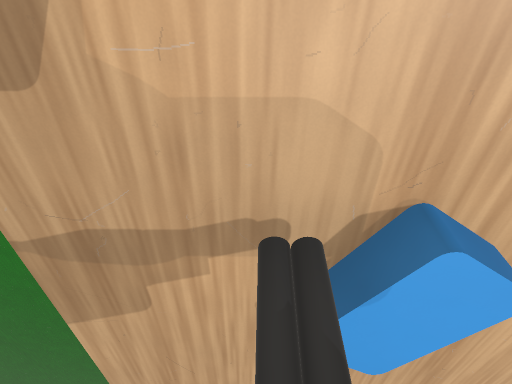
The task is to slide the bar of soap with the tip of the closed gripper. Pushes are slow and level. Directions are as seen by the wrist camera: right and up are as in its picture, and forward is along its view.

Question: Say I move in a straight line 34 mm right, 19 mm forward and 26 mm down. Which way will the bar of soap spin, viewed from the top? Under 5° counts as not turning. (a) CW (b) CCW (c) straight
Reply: b
